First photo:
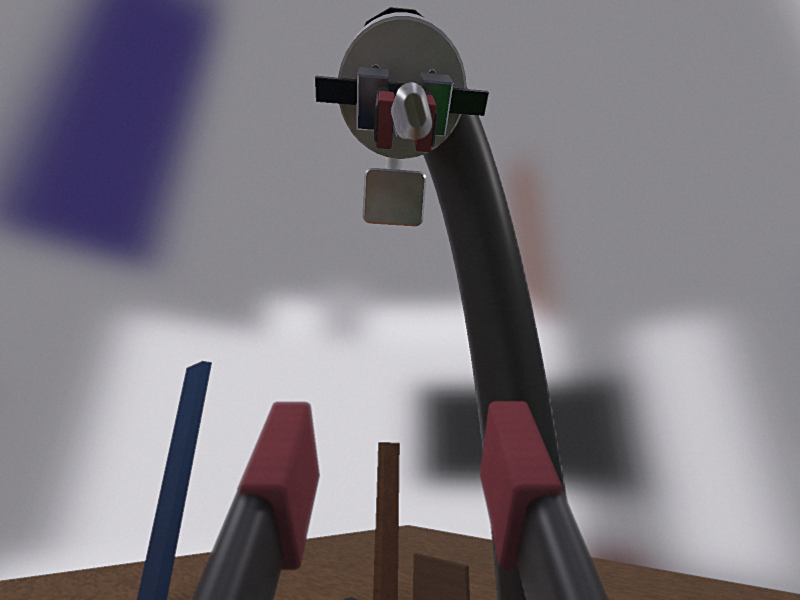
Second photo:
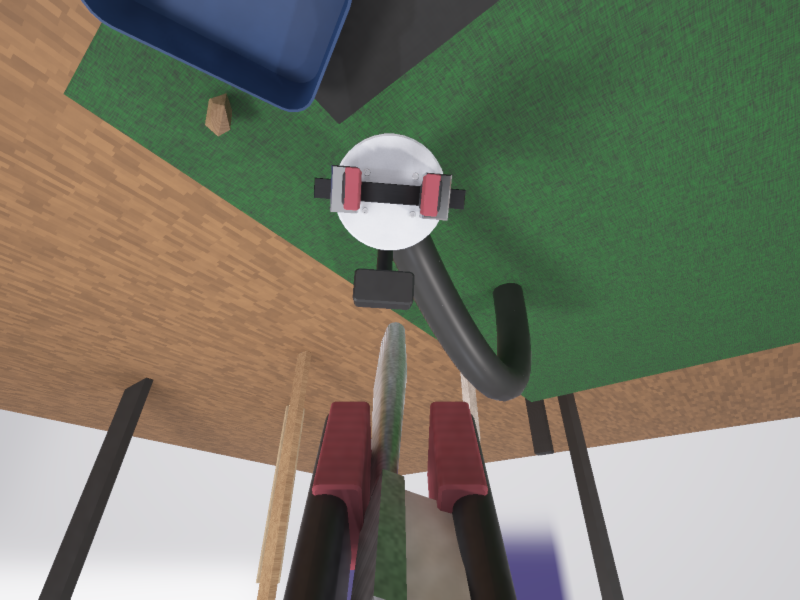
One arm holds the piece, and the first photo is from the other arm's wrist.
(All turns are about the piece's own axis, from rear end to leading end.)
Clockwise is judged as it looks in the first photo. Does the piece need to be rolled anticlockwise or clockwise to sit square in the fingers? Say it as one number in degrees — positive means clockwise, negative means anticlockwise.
21
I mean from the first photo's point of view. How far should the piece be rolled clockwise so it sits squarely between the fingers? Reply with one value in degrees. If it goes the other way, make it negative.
21
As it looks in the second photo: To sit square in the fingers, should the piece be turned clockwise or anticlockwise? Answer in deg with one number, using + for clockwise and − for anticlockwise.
-21
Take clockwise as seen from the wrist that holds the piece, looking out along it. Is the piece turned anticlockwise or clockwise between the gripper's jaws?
Clockwise
